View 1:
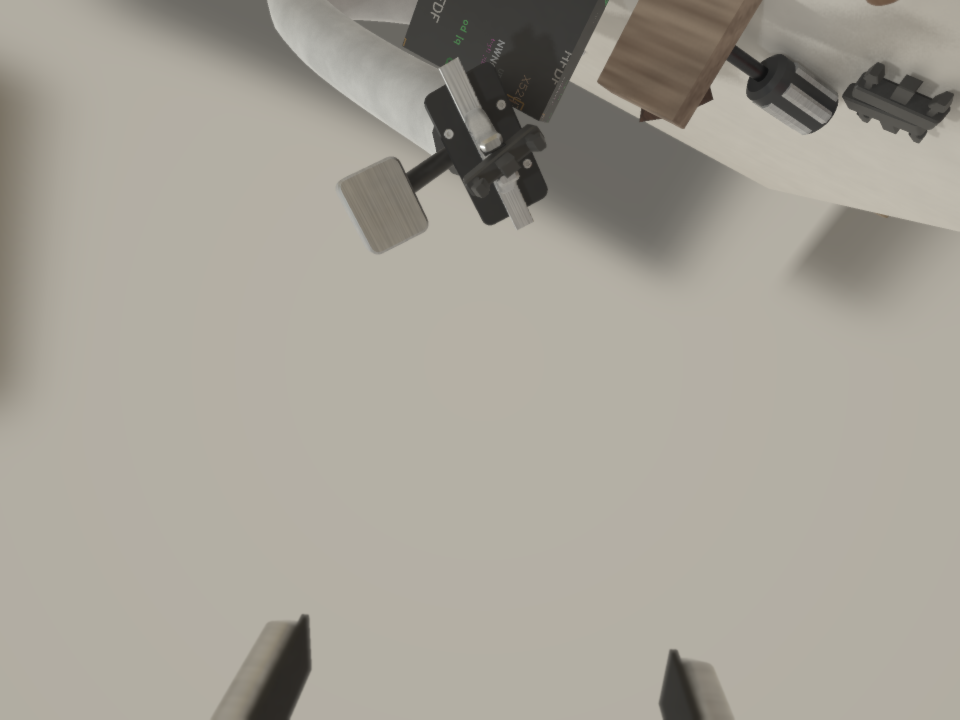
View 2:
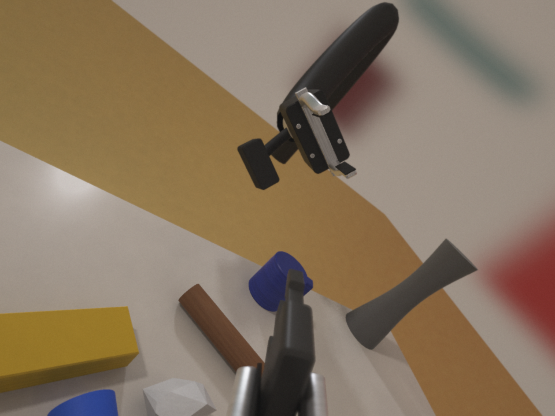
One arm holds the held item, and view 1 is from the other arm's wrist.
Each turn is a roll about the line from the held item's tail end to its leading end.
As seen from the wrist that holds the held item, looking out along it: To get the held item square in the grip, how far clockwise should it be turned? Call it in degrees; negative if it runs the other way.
-10.6

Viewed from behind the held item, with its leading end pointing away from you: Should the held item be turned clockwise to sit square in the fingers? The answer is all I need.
no
